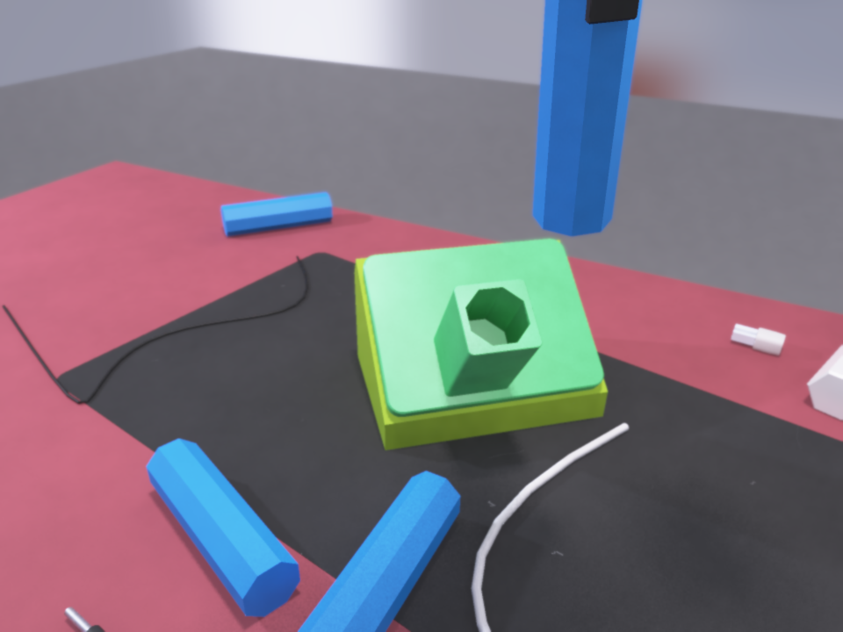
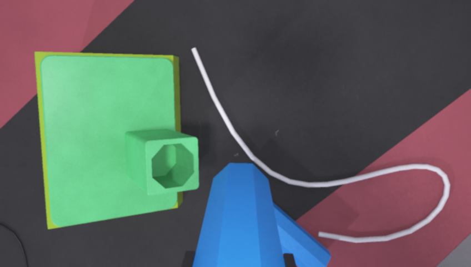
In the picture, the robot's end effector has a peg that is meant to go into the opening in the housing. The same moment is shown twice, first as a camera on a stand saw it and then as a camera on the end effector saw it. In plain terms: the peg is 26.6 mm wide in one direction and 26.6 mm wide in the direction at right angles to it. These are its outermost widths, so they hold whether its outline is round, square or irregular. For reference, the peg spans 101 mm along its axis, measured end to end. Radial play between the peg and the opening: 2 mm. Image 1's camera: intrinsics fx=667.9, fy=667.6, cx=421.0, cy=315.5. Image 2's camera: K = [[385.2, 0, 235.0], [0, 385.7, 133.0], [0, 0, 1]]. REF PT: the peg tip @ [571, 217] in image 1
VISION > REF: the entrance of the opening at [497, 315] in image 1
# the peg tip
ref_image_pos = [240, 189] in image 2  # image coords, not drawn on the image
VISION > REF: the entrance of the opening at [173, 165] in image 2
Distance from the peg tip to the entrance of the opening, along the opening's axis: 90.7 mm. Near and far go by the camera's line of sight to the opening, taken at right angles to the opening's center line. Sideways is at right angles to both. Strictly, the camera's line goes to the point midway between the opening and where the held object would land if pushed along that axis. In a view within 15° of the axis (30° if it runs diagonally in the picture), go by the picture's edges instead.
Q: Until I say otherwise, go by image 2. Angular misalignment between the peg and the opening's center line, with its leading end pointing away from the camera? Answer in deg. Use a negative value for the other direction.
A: 23

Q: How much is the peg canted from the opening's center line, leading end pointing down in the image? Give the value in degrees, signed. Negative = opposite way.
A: -19

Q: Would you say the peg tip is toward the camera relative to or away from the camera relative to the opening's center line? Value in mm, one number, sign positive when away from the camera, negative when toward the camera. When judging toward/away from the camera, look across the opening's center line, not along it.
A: 0.2

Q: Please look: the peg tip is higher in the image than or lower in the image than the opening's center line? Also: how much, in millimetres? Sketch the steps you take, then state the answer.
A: Leading end at [240, 189], opening at [173, 165]
Gap along the axis ≈ 90.7 mm
Pushed straight in, it lands at [177, 159]
Its miss has a component of 7.6 px up in the image
Scale that way ≈ 1.46 px/mm
Offset = 7.6 / 1.46 = 5.2 mm
Final answer: higher, 5.2 mm
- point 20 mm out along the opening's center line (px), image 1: [508, 297]
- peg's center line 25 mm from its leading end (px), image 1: [578, 153]
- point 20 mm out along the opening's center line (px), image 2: [183, 171]
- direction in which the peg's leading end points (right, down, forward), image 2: [0.02, -0.21, 0.98]
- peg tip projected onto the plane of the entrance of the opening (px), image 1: [507, 319]
